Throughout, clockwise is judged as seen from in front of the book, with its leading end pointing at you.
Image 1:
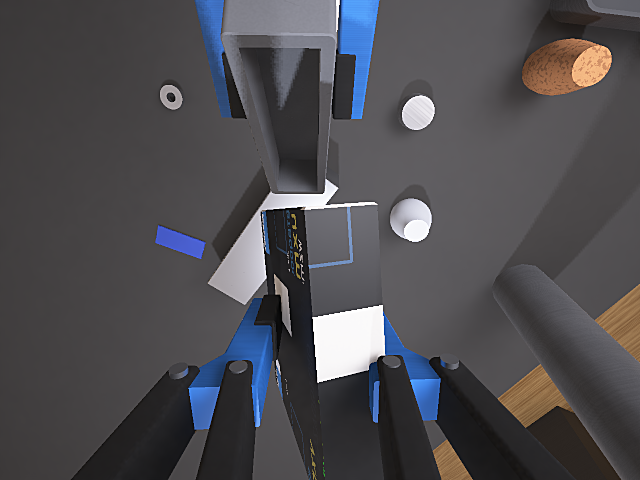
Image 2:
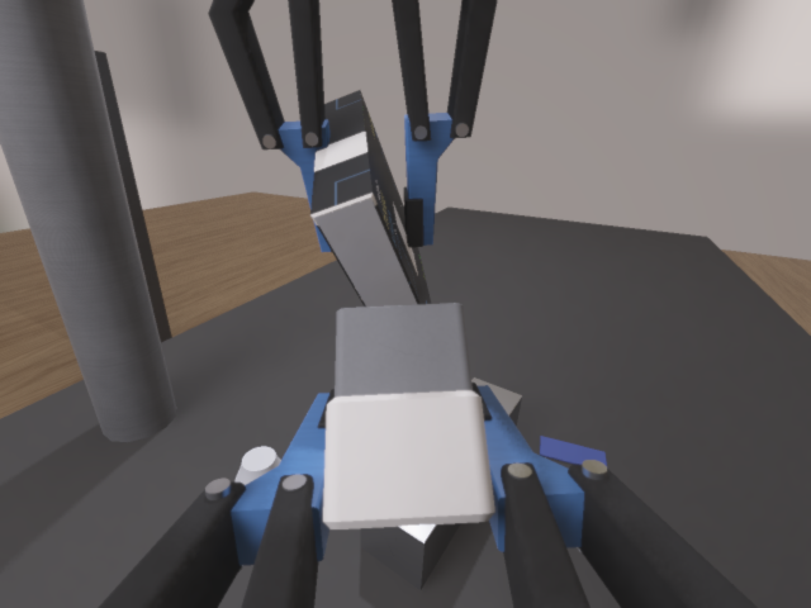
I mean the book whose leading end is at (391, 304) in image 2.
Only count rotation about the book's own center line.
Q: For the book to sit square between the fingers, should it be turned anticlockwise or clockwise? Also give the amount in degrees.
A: 16.0 deg clockwise
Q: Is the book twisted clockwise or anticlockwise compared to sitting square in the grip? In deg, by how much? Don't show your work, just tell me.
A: 16.0 deg anticlockwise
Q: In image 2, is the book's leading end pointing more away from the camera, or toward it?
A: Toward
